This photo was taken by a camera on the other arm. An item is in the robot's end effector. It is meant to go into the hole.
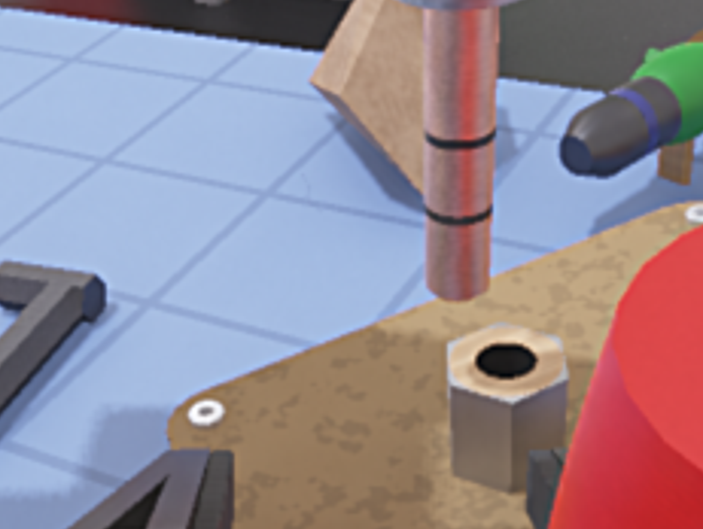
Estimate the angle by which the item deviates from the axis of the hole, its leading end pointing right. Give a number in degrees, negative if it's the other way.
-1

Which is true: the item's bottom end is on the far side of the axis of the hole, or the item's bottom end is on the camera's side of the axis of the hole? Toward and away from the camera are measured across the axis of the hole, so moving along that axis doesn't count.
Camera's side

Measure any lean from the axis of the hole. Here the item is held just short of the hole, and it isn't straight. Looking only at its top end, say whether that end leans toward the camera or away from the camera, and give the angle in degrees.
Away from the camera, 2°

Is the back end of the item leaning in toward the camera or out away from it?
away

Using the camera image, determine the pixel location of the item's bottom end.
(457, 291)

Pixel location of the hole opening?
(506, 360)

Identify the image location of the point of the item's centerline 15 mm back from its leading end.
(459, 150)

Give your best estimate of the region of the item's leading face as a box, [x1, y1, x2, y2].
[435, 279, 480, 303]

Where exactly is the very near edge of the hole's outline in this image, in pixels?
(506, 380)

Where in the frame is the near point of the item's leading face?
(457, 303)

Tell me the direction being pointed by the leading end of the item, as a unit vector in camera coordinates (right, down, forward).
[0.06, 0.77, 0.63]

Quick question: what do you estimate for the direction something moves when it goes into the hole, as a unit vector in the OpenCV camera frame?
[0.09, 0.75, 0.65]

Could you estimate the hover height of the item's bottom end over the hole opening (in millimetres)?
9.9

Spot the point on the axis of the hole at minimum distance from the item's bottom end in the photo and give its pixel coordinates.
(507, 281)

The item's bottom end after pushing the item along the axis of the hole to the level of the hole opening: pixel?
(459, 369)

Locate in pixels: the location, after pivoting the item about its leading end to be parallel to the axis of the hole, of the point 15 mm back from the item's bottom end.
(455, 153)
